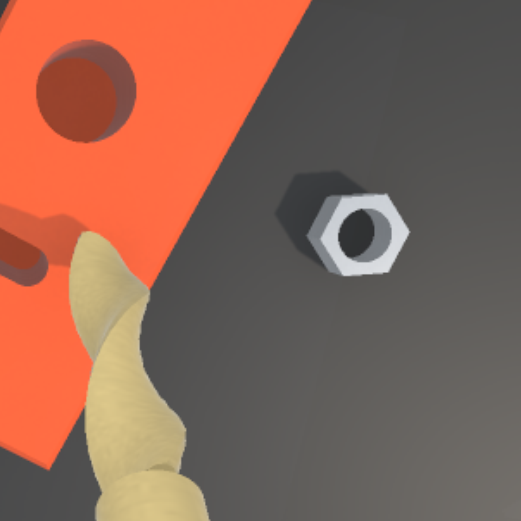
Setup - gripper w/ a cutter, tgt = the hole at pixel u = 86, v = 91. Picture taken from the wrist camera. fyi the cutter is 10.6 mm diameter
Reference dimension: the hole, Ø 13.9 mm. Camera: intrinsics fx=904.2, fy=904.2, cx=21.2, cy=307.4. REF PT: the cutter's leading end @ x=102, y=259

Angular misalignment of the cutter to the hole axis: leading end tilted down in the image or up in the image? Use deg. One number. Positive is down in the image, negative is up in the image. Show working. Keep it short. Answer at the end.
Leading end at x=102, y=259
30 mm back along its center line: x=128, y=397
If it were straight, that would be at x=135, y=288
The difference has a component of 114.2 px down in the image
At about 8.96 px/mm, that's 114.2 / 8.96 = 12.7 mm
Its tail end leans asin(12.7 / 30) = 25° that way, so its leading end points up in the image
So: -25

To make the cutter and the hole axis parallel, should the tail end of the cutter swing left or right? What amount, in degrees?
0°

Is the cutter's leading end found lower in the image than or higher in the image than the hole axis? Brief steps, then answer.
Leading end at x=102, y=259, hole at x=86, y=91
Gap along the axis ≈ 2.1 mm
Pushed straight in, it lands at x=100, y=257
Its miss has a component of 166.1 px down in the image
Scale that way ≈ 7.22 px/mm
Offset = 166.1 / 7.22 = 23.0 mm
So: Lower
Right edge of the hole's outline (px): x=136, y=91
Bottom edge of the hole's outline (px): x=85, y=142
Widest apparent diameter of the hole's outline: 103 px
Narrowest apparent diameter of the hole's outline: 100 px
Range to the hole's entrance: 12.8 cm
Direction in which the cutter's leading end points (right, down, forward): [-0.02, -0.56, 0.83]
